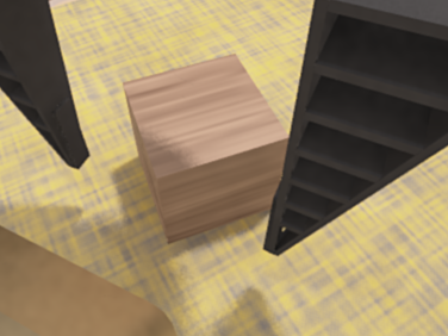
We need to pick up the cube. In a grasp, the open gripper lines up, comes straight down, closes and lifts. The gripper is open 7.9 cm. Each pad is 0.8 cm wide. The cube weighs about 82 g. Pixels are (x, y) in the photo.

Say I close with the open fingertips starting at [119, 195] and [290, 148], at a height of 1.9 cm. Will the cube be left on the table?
No.
